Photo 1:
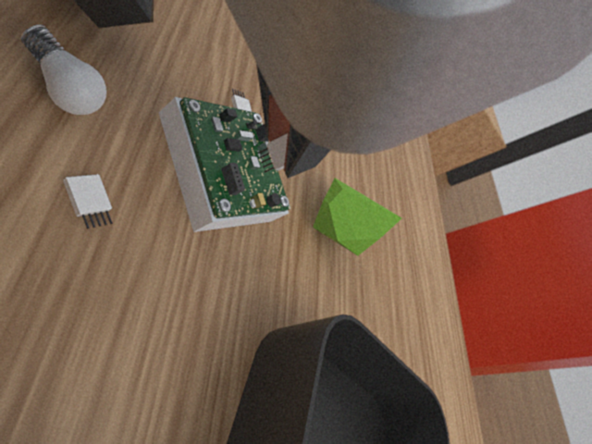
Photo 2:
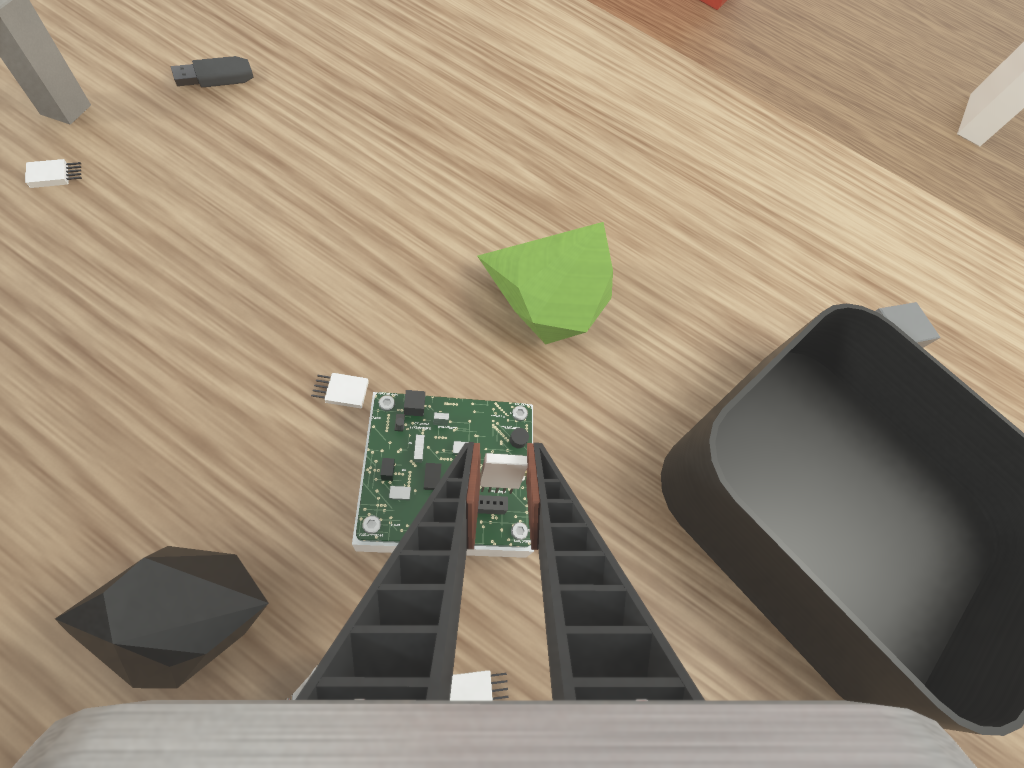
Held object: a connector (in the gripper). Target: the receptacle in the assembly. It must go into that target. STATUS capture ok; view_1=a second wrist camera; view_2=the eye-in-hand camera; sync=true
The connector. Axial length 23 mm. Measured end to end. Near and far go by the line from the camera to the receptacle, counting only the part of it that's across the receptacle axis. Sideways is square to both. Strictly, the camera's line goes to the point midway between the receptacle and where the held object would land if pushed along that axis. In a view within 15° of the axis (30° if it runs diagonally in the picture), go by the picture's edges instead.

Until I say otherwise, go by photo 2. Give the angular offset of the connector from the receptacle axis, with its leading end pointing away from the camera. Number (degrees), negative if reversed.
-11.5

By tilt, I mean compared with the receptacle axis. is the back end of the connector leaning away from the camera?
yes

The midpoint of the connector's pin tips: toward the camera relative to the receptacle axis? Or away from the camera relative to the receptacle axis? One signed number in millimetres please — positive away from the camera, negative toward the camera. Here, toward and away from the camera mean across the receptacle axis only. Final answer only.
0
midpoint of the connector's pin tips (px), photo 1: (261, 162)
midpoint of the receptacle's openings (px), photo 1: (237, 176)
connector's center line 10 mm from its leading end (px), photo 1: (278, 154)
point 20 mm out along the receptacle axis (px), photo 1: (264, 160)
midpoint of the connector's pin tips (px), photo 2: (496, 492)
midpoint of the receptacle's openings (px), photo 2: (488, 502)
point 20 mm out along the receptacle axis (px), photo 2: (495, 488)
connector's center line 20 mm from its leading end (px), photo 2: (505, 463)
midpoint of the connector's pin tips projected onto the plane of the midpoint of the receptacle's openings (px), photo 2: (489, 504)
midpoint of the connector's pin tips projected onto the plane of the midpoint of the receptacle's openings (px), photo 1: (236, 177)

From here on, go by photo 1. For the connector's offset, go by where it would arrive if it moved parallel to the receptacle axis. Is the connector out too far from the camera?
No
